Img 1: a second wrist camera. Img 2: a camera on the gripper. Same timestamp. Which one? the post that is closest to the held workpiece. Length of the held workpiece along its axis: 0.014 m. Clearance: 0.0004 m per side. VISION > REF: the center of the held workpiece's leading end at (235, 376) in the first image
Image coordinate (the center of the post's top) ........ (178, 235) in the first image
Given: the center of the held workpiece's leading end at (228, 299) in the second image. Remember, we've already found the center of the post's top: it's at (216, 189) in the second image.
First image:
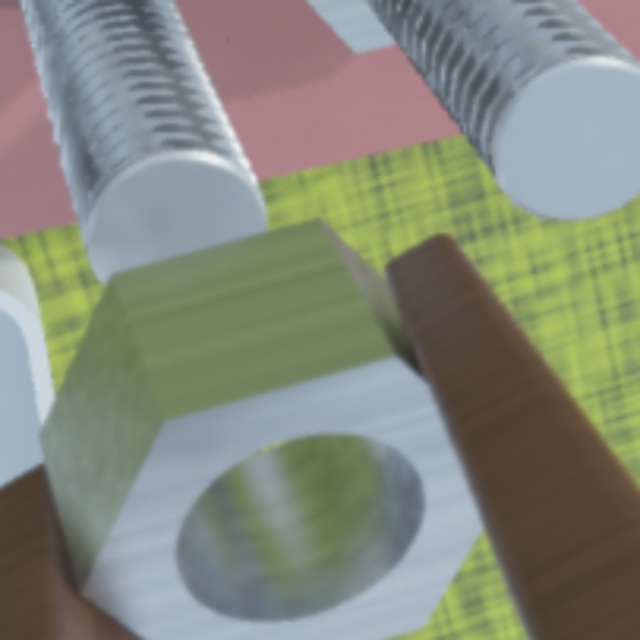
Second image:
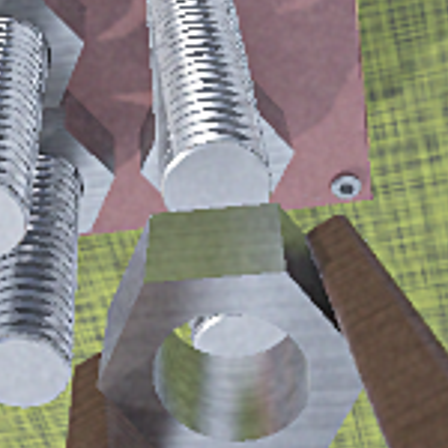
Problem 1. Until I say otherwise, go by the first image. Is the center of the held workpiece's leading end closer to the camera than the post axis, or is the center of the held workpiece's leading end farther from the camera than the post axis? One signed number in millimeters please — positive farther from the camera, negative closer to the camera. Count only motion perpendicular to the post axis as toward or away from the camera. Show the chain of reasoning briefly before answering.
The first image: leading end at (235, 376), post at (178, 235)
The second image: leading end at (228, 299), post at (216, 189)
Let g be the gap along the axis, d the offset away from the first image's camera, and s the offset to the right in the first image
s ≈ 0.5 mm
In the first image it looks 10.5 mm out along the axis: 0.56 g + 0.83 d = 10.5
In the second image it looks 12.9 mm out along the axis: 0.63 g - 0.76 d + 0.12 s = 12.9
Solving: g = 19.6 mm, d = -0.6 mm
Final answer: -0.6
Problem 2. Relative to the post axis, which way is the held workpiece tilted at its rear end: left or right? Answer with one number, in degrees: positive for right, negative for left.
2
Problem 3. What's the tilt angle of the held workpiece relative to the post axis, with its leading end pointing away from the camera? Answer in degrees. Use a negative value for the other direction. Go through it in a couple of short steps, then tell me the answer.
If it were straight, the held workpiece would be seen about 39° from end-on
It's seen about 48° from end-on
Its rear end leans 48 - 39 = 9° farther from the camera, so its leading end points closer to the camera
Final answer: -9
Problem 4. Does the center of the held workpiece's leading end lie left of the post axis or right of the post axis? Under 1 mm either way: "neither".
neither
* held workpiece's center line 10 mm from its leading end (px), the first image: (282, 486)
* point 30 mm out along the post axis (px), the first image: (267, 487)
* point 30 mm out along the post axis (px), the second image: (241, 364)
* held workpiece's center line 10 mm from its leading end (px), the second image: (230, 355)
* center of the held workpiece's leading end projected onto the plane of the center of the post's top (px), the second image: (214, 194)
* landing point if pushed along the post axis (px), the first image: (181, 227)
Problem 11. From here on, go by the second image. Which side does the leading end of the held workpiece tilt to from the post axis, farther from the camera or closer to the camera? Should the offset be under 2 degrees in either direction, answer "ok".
farther
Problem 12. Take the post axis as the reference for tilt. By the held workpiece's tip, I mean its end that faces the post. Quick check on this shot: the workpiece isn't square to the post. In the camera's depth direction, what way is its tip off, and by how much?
Away from the camera, 9°
